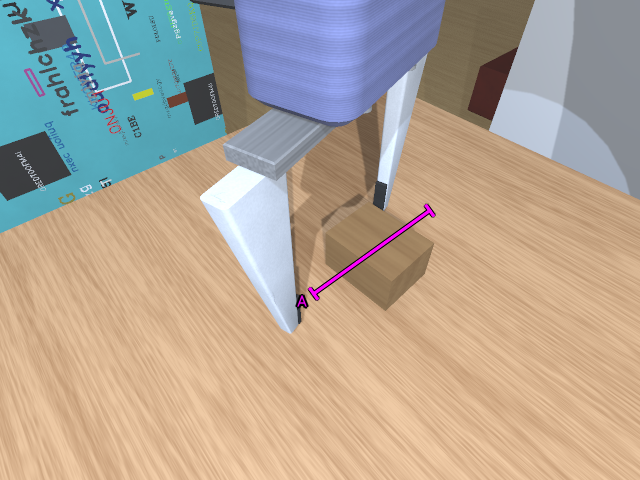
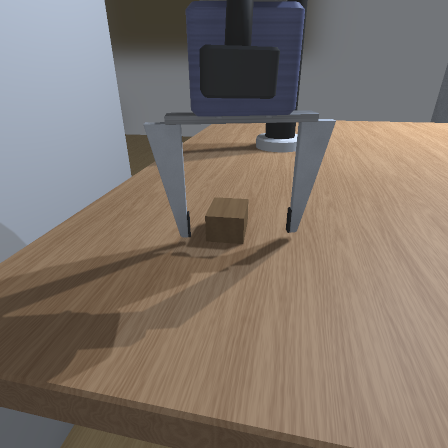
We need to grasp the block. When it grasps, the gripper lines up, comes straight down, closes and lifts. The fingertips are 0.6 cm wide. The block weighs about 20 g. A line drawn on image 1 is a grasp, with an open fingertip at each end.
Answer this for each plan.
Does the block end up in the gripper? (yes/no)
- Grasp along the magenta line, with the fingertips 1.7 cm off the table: yes
